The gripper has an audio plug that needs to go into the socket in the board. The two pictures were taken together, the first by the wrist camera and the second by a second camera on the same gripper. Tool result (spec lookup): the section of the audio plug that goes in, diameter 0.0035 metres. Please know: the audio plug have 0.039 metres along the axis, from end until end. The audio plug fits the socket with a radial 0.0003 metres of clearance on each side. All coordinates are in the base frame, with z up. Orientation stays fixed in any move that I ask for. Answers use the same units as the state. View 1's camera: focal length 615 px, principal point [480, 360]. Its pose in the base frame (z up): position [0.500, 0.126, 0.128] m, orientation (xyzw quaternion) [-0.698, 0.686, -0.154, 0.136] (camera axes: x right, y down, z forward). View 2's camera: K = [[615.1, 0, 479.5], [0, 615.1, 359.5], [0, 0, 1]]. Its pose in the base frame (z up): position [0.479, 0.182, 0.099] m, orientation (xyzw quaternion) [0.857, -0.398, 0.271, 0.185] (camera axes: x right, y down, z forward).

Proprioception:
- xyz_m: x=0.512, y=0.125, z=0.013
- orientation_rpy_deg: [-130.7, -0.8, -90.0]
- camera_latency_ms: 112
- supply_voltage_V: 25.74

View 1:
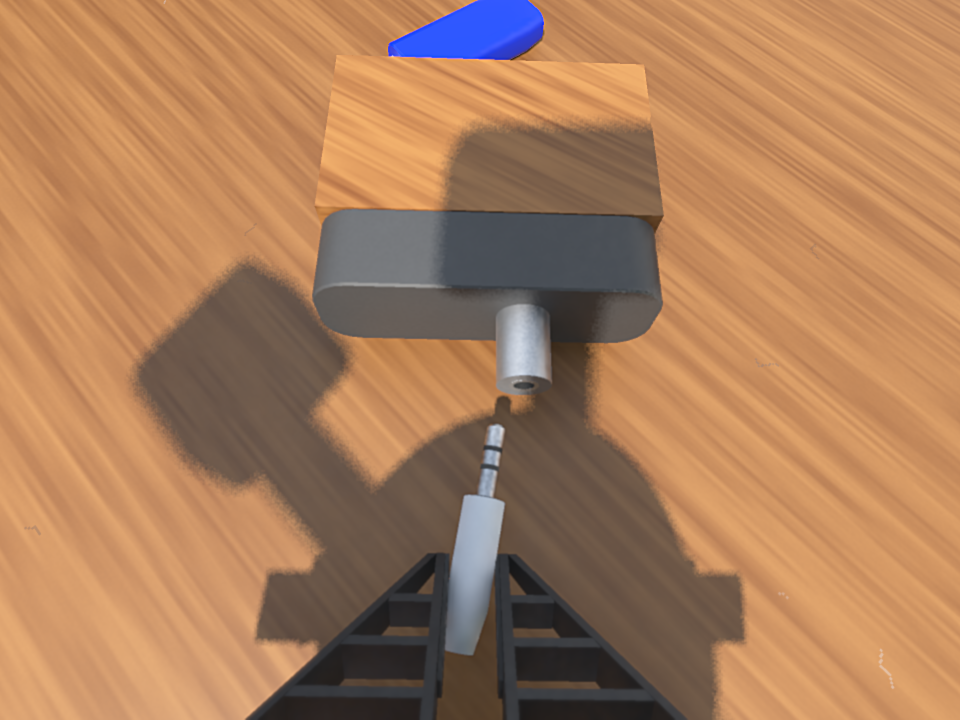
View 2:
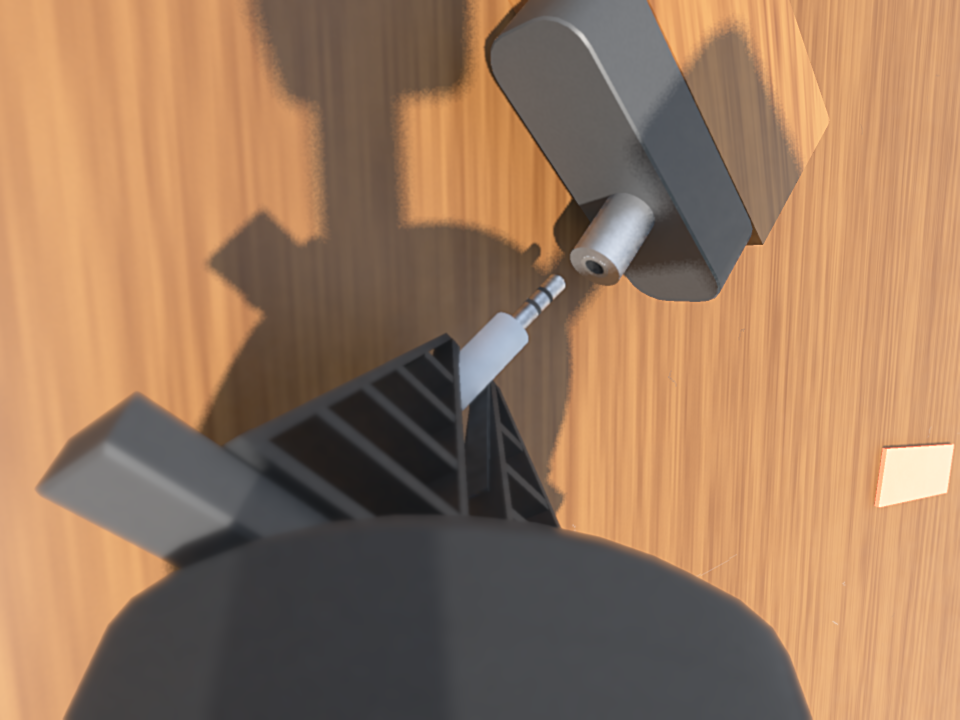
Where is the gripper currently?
x=0.512, y=0.125, z=0.013
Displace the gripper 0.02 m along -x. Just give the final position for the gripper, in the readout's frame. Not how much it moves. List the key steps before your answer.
Now at x=0.512, y=0.125, z=0.013
Move by x=-0.020, y=0.000, z=0.000
x: 0.512 - 0.020 = 0.492
y: 0.125 + 0.000 = 0.125
z: 0.013 + 0.000 = 0.013
=> x=0.492, y=0.125, z=0.013
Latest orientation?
[-130.7, -0.8, -90.0]
